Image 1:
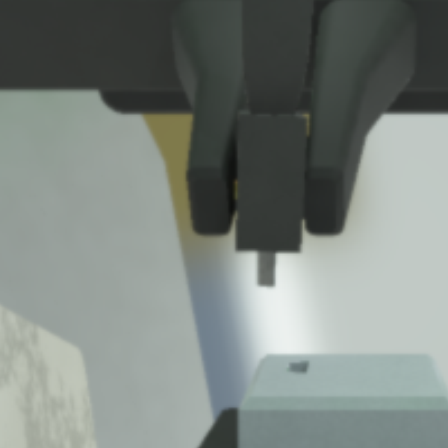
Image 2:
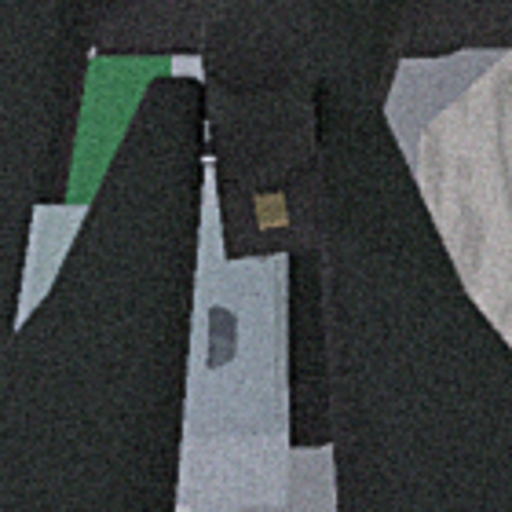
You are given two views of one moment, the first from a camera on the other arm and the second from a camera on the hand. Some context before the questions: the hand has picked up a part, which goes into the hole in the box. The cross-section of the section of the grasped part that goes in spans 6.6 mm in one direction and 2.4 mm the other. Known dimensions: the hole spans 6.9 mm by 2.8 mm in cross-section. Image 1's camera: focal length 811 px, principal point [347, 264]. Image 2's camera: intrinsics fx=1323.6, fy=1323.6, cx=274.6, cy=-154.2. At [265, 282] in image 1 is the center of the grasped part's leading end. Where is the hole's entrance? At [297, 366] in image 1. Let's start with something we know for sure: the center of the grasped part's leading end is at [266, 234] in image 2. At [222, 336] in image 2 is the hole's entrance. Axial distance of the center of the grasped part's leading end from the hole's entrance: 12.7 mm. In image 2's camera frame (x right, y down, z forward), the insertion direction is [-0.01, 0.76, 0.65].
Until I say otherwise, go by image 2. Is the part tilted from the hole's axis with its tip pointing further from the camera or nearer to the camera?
Nearer
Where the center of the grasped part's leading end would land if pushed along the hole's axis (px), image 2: [265, 307]
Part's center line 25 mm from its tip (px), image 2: [251, 39]
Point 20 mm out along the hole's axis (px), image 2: [219, 217]
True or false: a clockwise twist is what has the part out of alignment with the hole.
False
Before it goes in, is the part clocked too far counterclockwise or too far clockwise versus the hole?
counterclockwise
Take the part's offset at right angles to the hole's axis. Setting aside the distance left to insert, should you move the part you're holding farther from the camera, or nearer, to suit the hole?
Nearer
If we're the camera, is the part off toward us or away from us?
away from us
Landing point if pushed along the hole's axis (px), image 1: [266, 372]
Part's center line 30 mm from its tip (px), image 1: [273, 57]
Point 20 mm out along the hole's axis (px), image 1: [296, 227]
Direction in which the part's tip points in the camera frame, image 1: [-0.06, 0.98, 0.21]
